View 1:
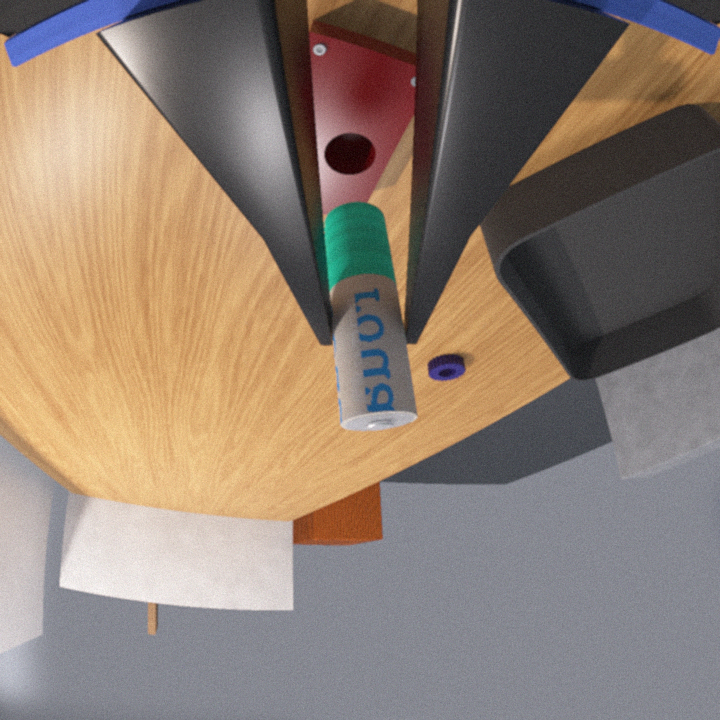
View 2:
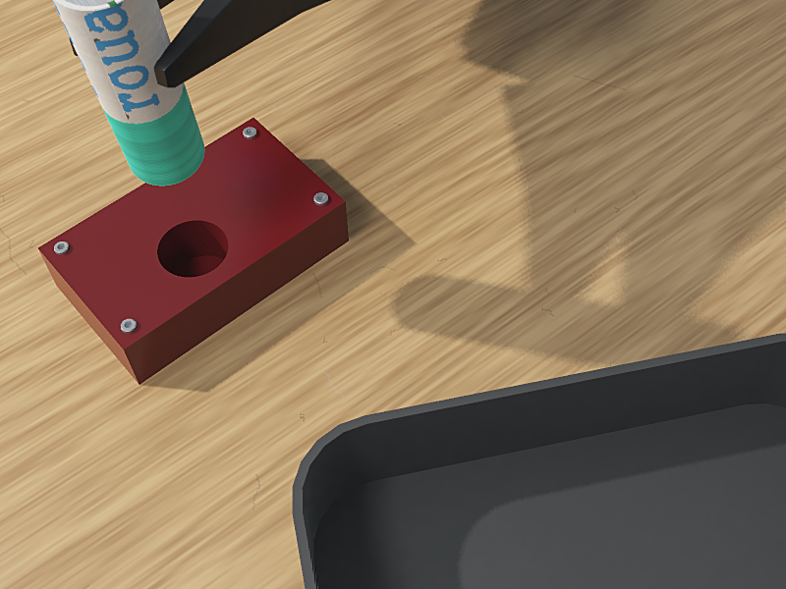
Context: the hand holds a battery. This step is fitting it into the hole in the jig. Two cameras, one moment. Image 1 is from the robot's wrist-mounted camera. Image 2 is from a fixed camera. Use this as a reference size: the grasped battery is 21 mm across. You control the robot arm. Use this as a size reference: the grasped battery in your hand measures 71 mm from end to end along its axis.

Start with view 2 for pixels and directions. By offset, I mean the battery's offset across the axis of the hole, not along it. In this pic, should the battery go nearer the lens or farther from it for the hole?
Farther

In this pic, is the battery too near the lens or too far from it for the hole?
Too near

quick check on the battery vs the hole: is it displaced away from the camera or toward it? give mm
toward the camera, 0.8 mm

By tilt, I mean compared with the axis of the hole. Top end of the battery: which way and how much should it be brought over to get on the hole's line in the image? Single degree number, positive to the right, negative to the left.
3°

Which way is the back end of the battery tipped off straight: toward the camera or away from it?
The back end is tipped toward the camera.

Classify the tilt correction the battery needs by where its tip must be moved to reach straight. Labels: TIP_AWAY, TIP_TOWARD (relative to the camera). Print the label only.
TIP_TOWARD
